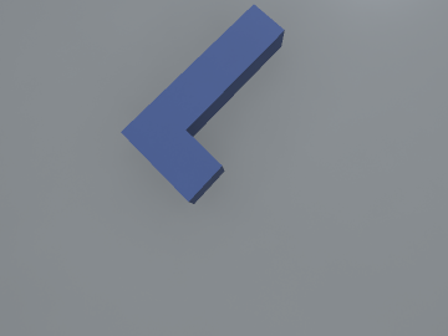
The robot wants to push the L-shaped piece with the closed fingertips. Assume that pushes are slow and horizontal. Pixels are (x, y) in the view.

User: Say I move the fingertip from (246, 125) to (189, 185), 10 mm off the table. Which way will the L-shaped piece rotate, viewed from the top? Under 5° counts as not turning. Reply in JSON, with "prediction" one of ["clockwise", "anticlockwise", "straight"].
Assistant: {"prediction": "clockwise"}
